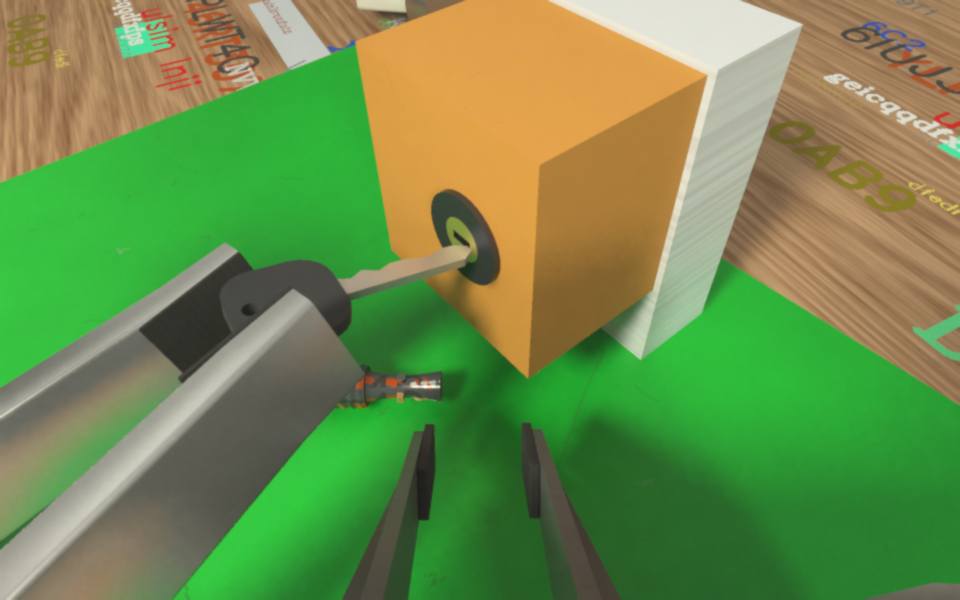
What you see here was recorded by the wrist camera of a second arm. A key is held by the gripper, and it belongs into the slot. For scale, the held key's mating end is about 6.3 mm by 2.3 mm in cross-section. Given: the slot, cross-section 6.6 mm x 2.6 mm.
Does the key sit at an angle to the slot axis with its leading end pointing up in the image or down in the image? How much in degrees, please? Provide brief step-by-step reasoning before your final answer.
Leading end at (468, 251)
50 mm back along its center line: (264, 311)
If it were straight, that would be at (284, 358)
The difference has a component of 49.6 px up in the image
At about 4.79 px/mm, that's 49.6 / 4.79 = 10.4 mm
Its rear end leans asin(10.4 / 50) = 12° that way, so its leading end points down in the image
Answer: 12° down
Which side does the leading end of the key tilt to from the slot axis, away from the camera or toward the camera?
away
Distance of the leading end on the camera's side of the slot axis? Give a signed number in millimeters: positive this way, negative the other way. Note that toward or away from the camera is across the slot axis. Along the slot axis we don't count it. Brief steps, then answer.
Leading end at (468, 251), slot at (461, 239)
Gap along the axis ≈ 0.5 mm
Pushed straight in, it lands at (470, 251)
Its miss has a component of 2.1 px toward the camera
Scale that way ≈ 1.76 px/mm
Offset = 2.1 / 1.76 = 1.2 mm
Answer: +1.2
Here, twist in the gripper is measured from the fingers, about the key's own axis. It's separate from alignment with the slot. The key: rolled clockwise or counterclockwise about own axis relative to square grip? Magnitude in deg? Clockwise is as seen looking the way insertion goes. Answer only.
17° clockwise
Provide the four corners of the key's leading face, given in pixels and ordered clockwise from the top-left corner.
(467, 246), (471, 250), (470, 257), (466, 253)
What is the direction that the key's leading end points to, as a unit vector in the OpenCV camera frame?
[0.84, -0.28, 0.46]
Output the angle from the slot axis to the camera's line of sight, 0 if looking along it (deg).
65
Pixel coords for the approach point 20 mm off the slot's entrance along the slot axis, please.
(393, 278)
